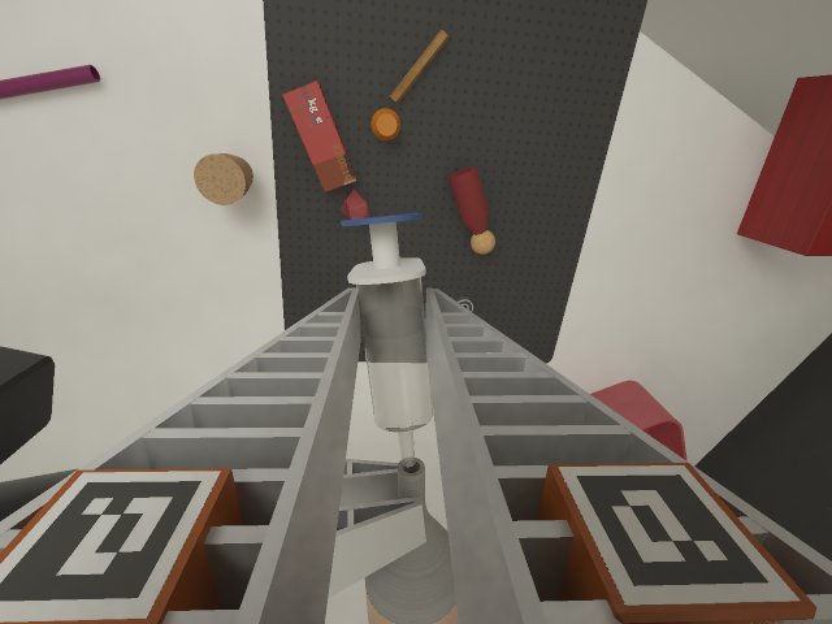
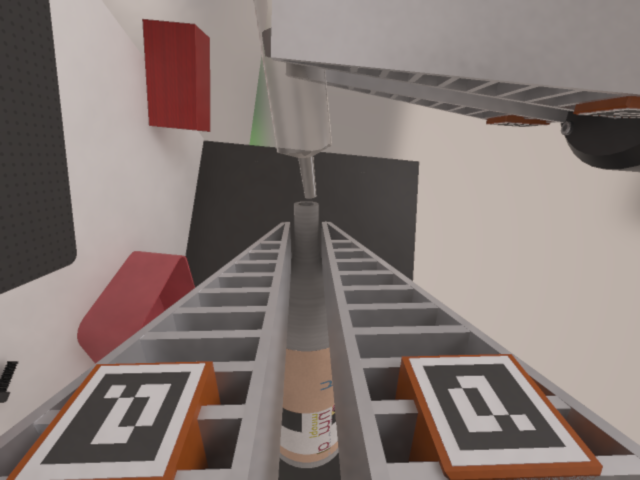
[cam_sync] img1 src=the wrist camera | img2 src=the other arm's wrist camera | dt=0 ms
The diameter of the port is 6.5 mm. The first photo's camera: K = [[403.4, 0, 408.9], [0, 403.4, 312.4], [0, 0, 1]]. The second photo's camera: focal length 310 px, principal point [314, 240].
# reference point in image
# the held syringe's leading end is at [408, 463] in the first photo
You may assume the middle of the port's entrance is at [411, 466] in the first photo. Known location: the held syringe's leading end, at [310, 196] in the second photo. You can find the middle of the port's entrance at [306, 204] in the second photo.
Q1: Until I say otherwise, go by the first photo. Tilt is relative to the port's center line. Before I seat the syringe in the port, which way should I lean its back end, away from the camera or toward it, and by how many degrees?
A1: Toward the camera, by 7 degrees.
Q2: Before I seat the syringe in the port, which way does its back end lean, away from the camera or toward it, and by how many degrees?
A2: Away from the camera, by 7 degrees.
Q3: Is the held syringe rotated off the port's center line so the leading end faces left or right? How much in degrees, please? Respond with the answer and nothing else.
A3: Right, 4 degrees
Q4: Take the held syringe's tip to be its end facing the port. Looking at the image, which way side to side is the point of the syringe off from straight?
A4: Right
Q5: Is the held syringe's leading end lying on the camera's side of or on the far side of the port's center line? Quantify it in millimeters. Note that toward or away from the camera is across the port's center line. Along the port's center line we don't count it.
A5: Camera's side, 2 mm
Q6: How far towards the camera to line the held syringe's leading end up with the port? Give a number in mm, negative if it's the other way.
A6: -2
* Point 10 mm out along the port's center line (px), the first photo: [410, 443]
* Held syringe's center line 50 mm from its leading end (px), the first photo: [393, 326]
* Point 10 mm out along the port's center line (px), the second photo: [306, 178]
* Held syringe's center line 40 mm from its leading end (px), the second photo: [296, 82]
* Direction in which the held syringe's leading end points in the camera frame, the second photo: [0.12, 0.91, 0.40]
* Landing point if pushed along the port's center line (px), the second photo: [310, 204]
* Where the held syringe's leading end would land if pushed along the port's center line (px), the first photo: [409, 470]
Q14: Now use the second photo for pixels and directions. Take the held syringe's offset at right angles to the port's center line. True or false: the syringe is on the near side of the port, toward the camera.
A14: True
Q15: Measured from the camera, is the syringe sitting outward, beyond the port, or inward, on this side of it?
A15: Inward
